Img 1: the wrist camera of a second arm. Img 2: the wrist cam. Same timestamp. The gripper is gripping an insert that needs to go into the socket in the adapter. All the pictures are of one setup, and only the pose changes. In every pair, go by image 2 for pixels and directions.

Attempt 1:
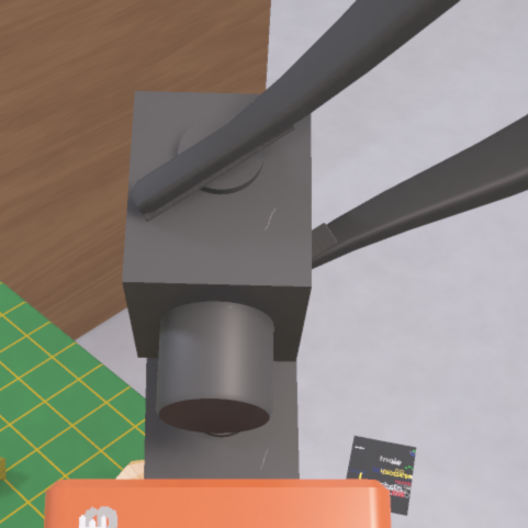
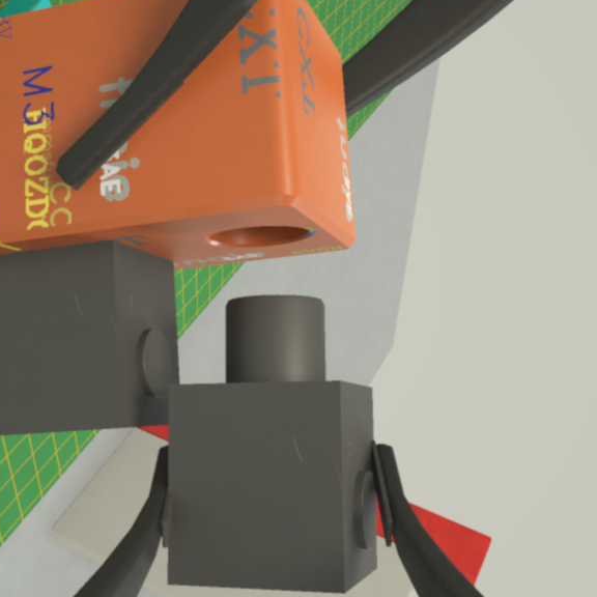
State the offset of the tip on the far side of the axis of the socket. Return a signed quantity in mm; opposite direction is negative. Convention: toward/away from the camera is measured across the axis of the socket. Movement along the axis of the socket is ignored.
0.7
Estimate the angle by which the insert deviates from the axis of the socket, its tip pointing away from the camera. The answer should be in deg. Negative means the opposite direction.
1
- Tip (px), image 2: [274, 301]

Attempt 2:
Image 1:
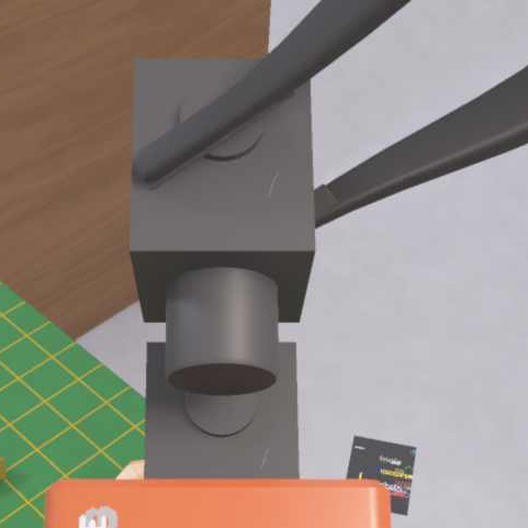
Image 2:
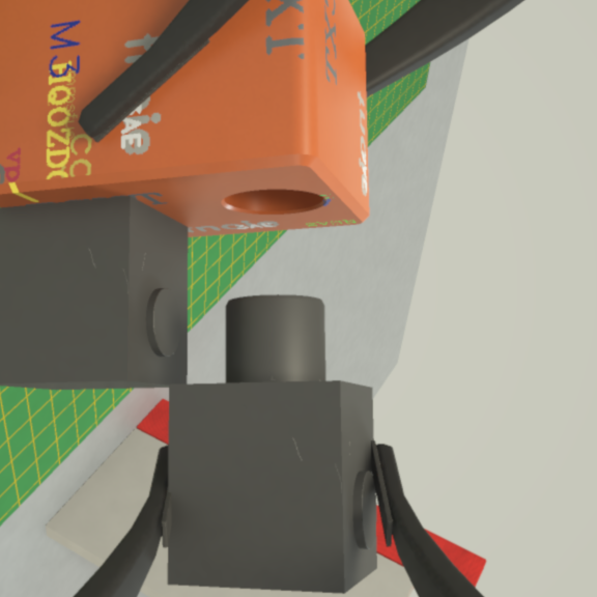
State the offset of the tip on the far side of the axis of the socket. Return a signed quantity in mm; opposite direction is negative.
0.0
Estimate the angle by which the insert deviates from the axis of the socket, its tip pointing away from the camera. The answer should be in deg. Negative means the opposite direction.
0
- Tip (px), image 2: [274, 301]

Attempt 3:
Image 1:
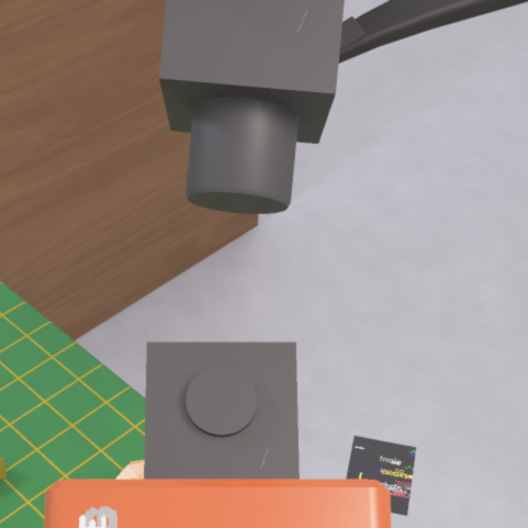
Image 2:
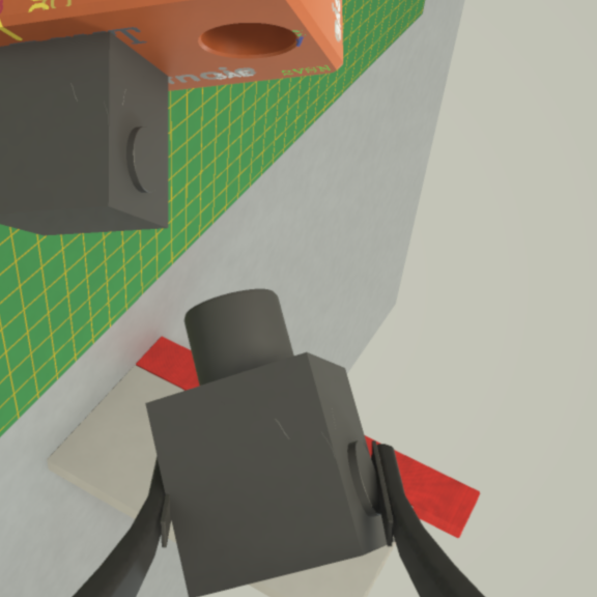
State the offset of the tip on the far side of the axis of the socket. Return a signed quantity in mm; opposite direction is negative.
-1.6
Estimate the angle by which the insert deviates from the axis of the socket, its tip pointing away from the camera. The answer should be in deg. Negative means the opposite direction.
11
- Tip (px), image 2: [230, 305]

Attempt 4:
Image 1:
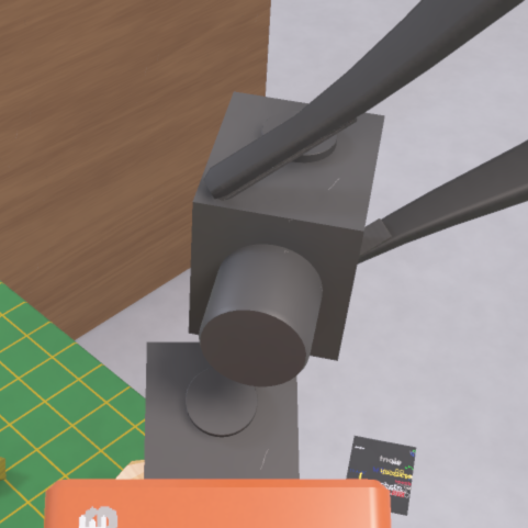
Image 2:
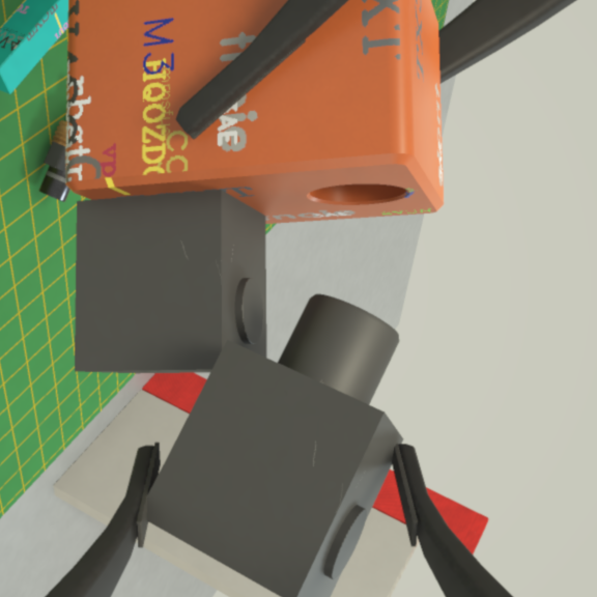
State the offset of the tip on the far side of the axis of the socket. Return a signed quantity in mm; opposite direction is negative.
-5.0
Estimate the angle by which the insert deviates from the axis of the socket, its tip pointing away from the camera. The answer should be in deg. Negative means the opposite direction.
8
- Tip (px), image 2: [355, 316]

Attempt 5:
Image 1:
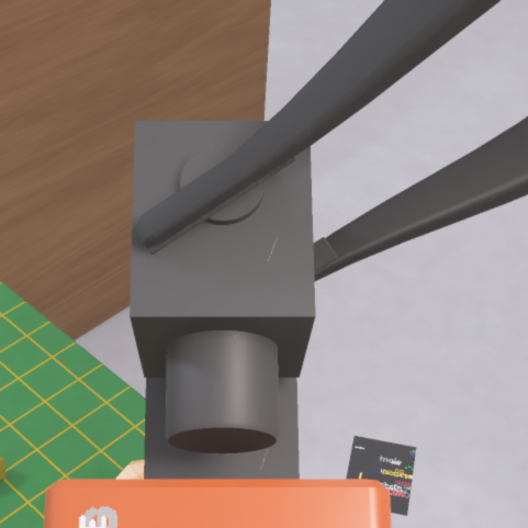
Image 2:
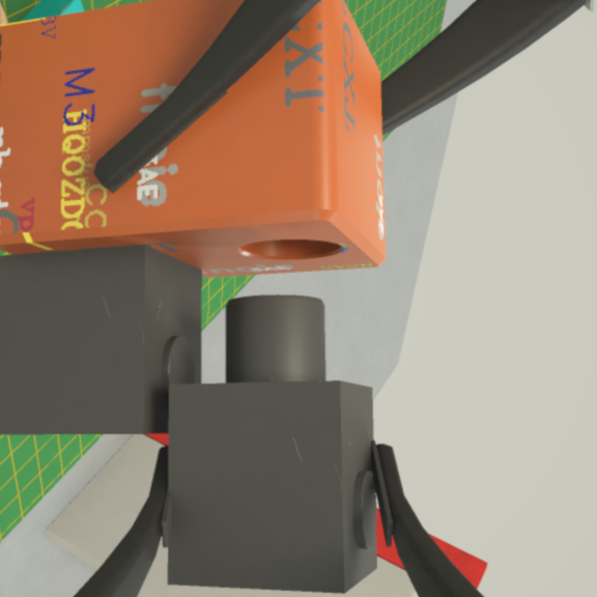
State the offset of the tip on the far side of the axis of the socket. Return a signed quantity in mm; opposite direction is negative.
0.9
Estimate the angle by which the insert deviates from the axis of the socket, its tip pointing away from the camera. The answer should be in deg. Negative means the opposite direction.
0
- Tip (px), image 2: [274, 301]
